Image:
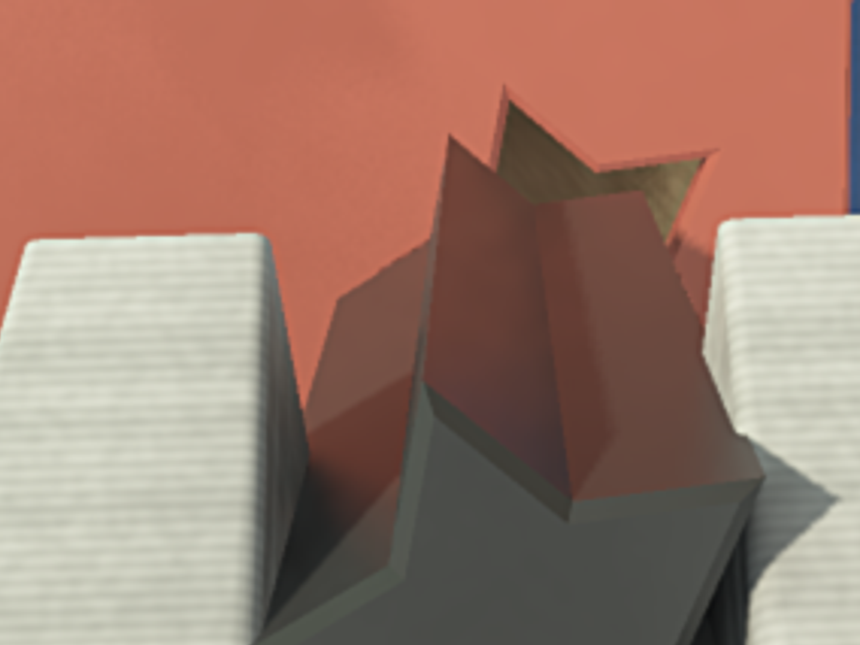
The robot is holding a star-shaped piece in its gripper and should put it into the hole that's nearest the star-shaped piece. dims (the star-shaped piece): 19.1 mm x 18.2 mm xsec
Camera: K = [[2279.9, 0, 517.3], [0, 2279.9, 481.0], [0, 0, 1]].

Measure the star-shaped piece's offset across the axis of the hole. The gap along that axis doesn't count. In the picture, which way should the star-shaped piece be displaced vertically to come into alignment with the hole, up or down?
Down
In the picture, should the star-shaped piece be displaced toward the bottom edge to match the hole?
Yes
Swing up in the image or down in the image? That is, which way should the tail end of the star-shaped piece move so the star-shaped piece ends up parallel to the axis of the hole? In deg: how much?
0°
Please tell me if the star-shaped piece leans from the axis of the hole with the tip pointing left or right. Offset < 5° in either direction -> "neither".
neither
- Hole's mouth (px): (568, 265)
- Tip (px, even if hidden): (506, 291)
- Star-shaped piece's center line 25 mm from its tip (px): (511, 392)
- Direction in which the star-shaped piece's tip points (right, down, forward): [-0.02, -0.28, 0.96]
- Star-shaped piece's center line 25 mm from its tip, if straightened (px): (512, 392)
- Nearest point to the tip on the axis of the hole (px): (577, 311)
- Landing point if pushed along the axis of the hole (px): (503, 246)
